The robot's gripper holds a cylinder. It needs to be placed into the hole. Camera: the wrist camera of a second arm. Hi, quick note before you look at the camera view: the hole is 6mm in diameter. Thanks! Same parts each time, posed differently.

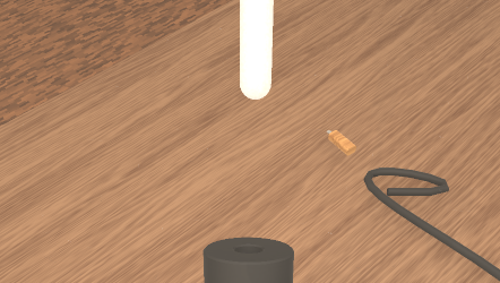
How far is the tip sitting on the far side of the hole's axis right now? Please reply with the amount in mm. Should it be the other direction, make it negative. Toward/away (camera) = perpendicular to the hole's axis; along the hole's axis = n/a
-0.7
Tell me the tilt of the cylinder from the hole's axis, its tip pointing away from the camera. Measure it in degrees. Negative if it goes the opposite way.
0
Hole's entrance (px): (248, 248)
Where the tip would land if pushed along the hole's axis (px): (253, 249)

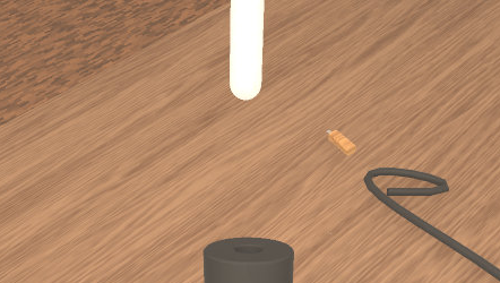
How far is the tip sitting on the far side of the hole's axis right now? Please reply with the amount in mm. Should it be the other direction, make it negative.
-1.3
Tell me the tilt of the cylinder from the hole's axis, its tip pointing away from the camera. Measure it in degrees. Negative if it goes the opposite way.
-2
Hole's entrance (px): (248, 248)
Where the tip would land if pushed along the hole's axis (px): (244, 250)

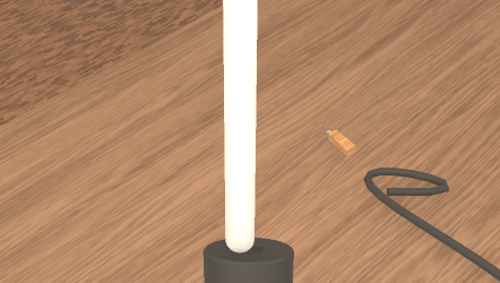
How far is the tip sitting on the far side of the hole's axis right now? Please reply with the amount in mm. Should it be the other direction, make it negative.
-2.9
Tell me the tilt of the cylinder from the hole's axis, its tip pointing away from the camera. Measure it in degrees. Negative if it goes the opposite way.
0
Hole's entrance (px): (248, 248)
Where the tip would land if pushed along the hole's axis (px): (239, 252)

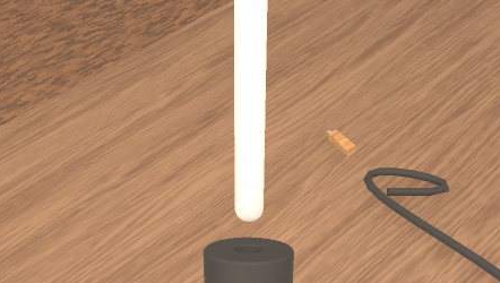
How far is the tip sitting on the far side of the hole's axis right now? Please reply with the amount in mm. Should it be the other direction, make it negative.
0.0
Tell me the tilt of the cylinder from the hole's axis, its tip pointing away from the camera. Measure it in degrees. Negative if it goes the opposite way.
0
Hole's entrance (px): (248, 248)
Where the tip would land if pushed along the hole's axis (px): (248, 248)

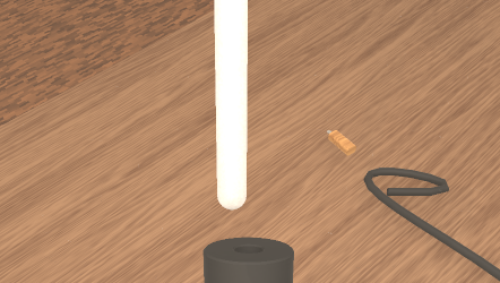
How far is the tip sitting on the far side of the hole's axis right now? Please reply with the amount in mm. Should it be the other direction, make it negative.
-0.9
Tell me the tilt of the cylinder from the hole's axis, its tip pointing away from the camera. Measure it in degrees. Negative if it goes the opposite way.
0
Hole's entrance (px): (248, 248)
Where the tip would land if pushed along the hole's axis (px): (232, 249)

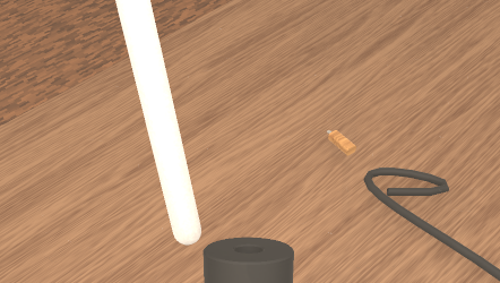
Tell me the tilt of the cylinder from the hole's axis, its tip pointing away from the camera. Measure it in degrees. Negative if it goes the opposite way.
0
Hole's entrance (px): (248, 248)
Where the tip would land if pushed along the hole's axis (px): (190, 248)

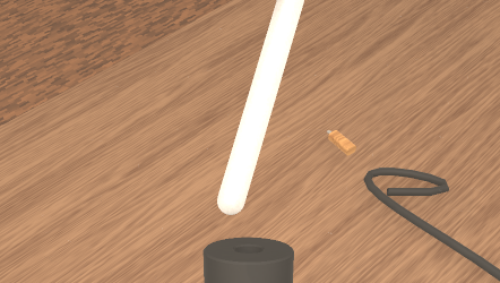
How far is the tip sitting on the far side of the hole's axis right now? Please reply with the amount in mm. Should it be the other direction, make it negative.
3.3
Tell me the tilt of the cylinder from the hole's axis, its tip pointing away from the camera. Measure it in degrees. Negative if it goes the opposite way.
-25
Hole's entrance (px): (248, 248)
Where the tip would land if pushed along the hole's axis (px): (227, 244)

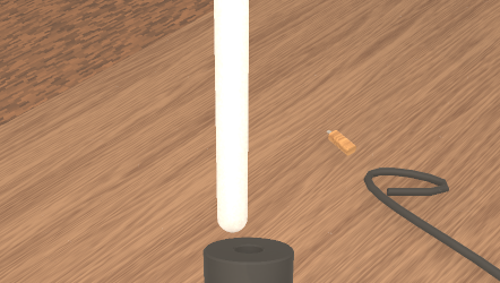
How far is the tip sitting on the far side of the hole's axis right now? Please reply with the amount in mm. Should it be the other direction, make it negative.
-4.9
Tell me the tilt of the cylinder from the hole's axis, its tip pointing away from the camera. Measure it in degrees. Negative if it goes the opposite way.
0
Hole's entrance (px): (248, 248)
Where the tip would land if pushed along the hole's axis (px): (232, 255)
